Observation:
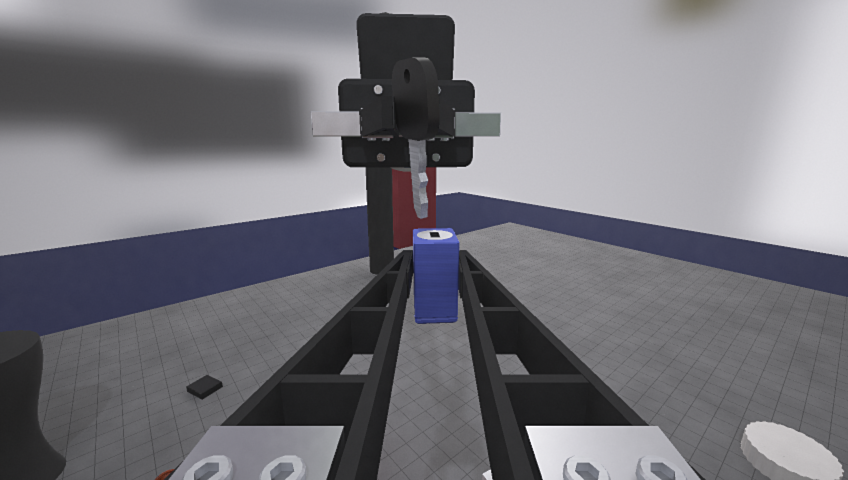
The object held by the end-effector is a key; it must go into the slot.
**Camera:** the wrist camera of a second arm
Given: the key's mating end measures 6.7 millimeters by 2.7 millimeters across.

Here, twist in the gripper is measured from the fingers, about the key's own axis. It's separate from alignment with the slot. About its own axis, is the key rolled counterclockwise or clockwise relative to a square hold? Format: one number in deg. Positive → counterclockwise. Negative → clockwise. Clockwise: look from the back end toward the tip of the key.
26
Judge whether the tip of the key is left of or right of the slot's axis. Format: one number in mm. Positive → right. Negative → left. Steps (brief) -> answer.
Tip at x=422, y=217, slot at x=434, y=234
Gap along the axis ≈ 6.7 mm
Pushed straight in, it lands at x=422, y=235
Its miss has a component of 11.9 px left
Scale that way ≈ 2.84 px/mm
Offset = 11.9 / 2.84 = 4.2 mm
Final answer: -4.2
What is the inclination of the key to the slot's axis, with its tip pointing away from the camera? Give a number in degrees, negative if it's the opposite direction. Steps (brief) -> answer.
If it were straight, the key would be seen about 78° from end-on
It's seen about 71° from end-on
Its back end leans 78 - 71 = 7° closer to the camera, so its tip points farther from the camera
Final answer: 7
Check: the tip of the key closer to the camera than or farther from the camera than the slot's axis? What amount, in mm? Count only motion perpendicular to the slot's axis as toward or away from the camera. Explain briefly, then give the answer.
Tip at x=422, y=217, slot at x=434, y=234
Gap along the axis ≈ 6.7 mm
Pushed straight in, it lands at x=422, y=235
Its miss has a component of 1.0 px closer to the camera
Scale that way ≈ 0.75 px/mm
Offset = 1.0 / 0.75 = 1.3 mm
Final answer: closer, 1.3 mm
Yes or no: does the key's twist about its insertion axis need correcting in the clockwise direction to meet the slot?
Yes
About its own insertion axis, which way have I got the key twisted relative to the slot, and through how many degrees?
Counterclockwise, through 26 degrees.
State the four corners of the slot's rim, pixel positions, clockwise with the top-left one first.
x=429, y=232, x=438, y=232, x=440, y=237, x=430, y=237
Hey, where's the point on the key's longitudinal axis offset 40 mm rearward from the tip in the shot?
x=413, y=91
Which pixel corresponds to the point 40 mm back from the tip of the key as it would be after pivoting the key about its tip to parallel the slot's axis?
x=421, y=92
